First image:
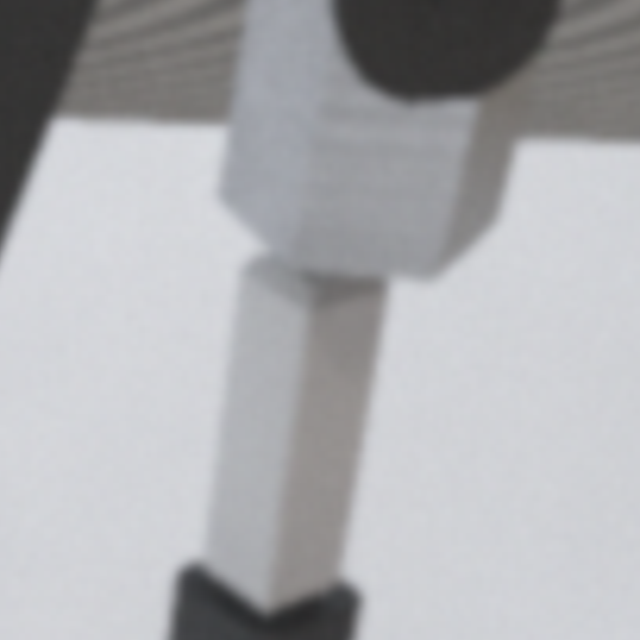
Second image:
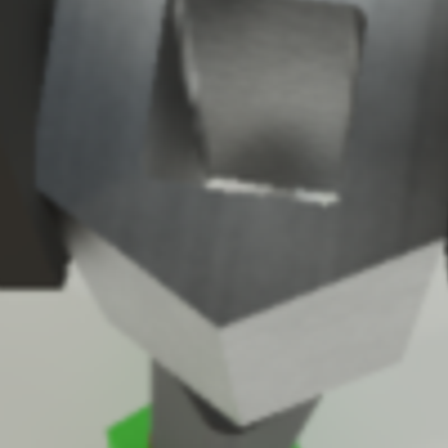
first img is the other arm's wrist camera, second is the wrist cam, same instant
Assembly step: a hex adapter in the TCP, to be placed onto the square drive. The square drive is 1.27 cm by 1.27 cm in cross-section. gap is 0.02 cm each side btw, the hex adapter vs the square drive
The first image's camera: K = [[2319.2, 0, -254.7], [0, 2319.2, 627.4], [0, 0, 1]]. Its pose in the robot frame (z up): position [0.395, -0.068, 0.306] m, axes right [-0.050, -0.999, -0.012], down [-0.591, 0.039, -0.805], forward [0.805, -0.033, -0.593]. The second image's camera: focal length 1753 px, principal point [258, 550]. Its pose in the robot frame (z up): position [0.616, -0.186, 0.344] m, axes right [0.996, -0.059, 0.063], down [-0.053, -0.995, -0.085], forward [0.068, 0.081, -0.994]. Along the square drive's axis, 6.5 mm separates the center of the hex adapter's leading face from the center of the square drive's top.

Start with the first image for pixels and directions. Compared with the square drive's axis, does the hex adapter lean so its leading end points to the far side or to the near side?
far side

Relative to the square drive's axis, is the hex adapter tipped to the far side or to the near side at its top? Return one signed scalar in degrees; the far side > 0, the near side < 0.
-4.3

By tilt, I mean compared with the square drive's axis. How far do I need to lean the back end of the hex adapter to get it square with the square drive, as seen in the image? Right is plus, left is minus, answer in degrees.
-2.6°

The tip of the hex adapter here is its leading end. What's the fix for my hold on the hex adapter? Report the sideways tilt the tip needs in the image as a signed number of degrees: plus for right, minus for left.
2.6°
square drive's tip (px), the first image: [316, 261]
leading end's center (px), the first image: [355, 213]
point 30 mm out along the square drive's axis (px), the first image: [354, 9]
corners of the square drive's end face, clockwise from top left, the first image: [251, 254], [320, 232], [383, 267], [313, 290]
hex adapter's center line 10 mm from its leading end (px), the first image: [372, 134]
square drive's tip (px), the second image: [272, 241]
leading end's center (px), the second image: [266, 258]
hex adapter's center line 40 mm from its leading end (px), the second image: [256, 124]
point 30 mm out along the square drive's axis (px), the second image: [300, 141]
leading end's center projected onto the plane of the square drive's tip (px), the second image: [261, 275]
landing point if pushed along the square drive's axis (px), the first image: [347, 265]

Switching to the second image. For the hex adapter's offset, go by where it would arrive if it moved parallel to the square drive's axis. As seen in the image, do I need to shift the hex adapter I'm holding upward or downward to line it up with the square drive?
upward

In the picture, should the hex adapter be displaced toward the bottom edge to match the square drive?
No
